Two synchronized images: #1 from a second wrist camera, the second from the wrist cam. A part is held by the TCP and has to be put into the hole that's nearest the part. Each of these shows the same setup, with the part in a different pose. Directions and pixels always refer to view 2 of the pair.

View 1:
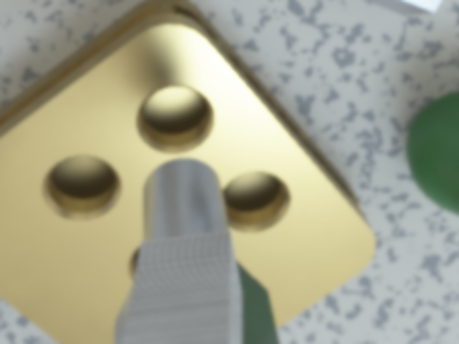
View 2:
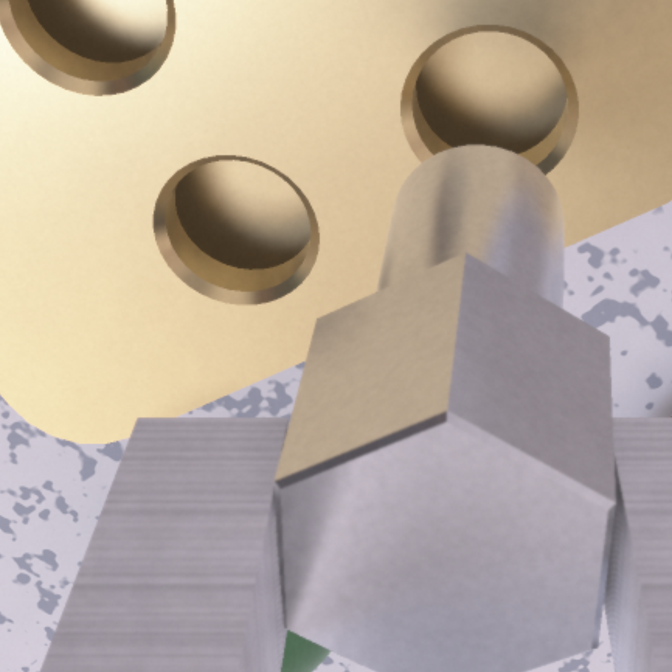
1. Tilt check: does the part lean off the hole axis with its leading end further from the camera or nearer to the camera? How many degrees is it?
0°

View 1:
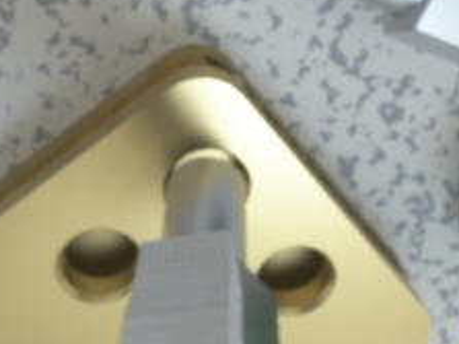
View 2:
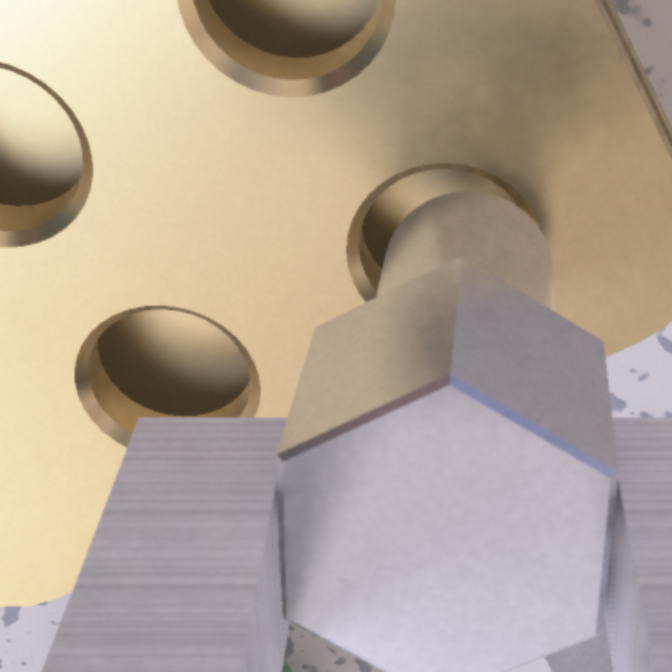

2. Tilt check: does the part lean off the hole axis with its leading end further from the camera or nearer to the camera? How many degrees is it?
8° further

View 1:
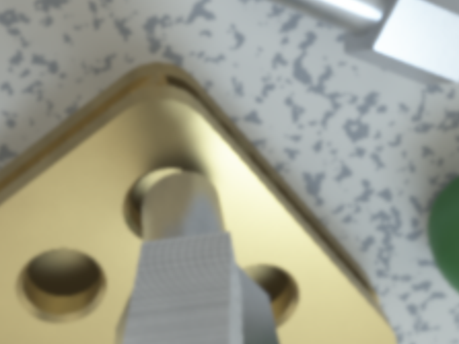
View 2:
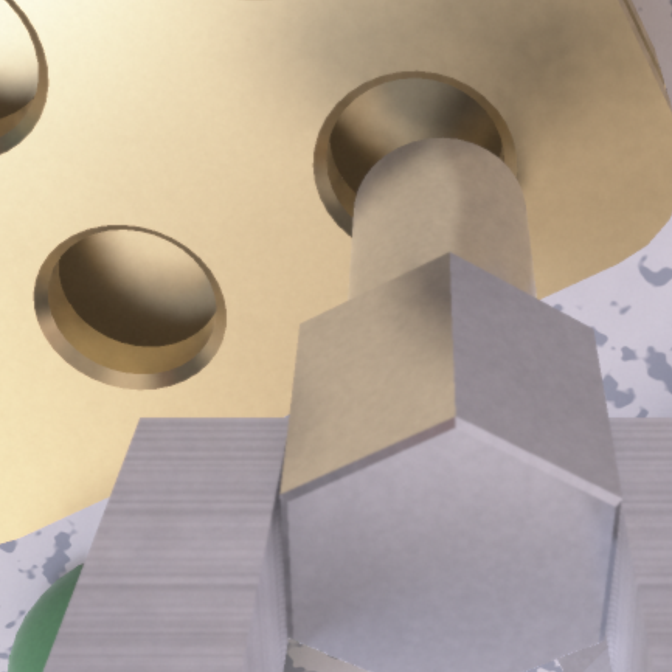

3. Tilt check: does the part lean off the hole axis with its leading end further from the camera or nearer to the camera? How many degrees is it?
1° nearer

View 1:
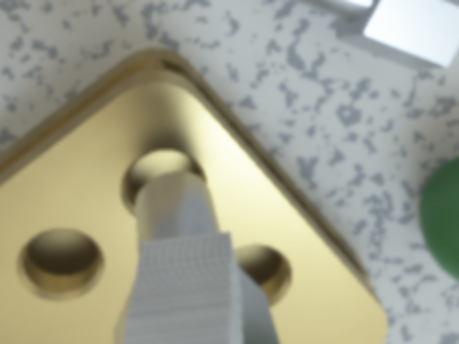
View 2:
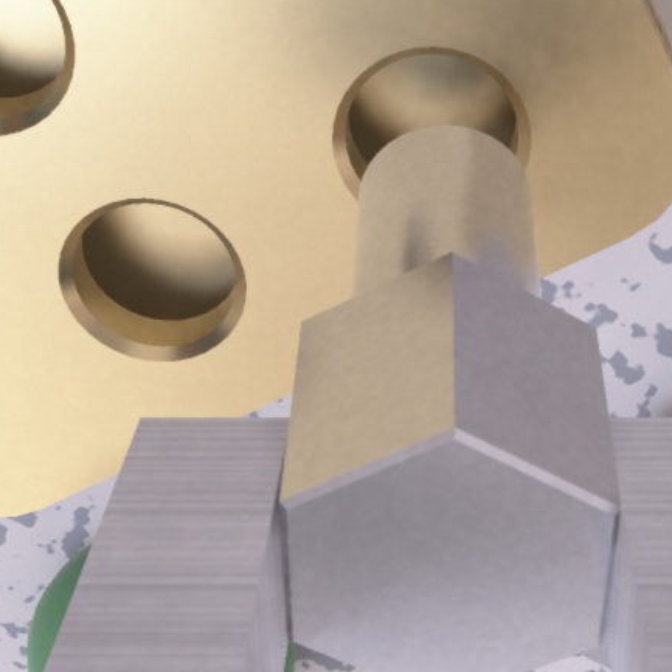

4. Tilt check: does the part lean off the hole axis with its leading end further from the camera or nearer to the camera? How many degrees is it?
3° nearer

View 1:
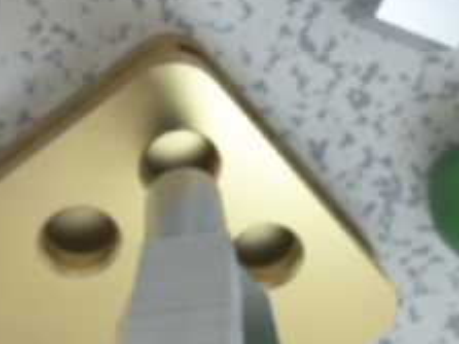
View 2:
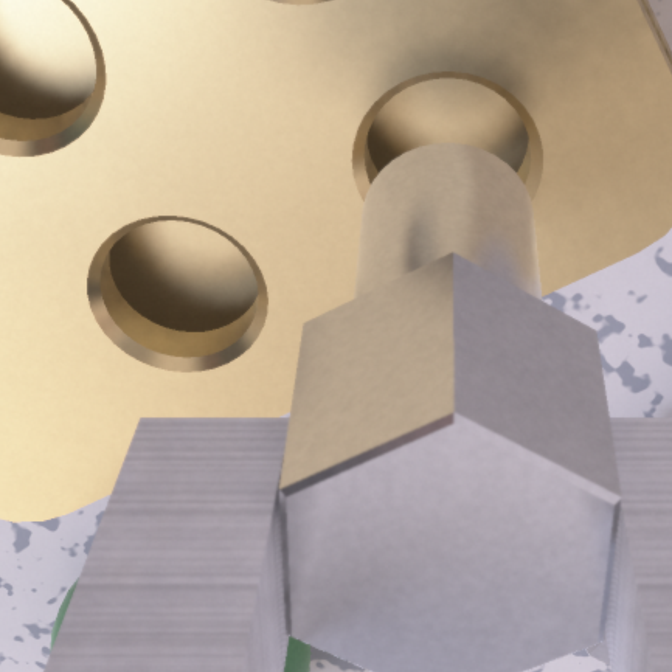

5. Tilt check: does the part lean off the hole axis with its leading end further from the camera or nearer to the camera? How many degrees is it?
0°
